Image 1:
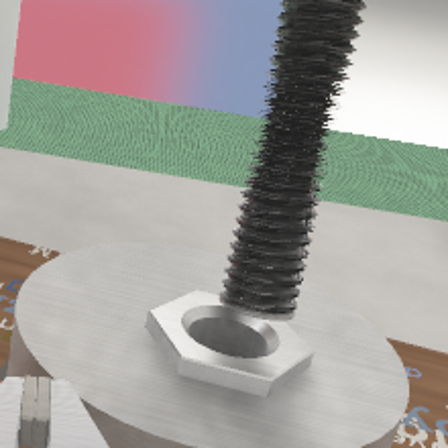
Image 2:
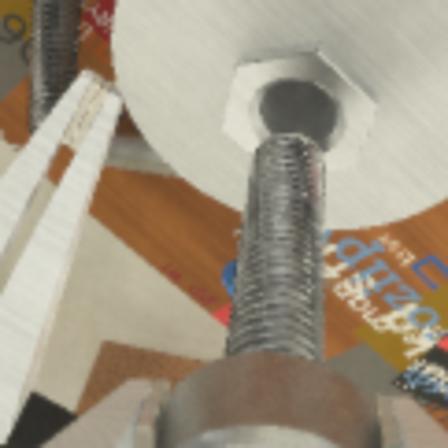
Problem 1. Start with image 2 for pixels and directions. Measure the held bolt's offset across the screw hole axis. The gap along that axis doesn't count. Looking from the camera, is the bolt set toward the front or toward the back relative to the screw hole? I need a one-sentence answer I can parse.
It is set toward the back.
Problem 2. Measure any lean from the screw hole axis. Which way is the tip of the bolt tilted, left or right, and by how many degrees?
Left, 5.5 degrees
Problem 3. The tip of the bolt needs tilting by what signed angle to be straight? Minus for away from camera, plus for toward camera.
+11.8°
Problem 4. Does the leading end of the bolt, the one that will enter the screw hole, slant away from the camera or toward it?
away
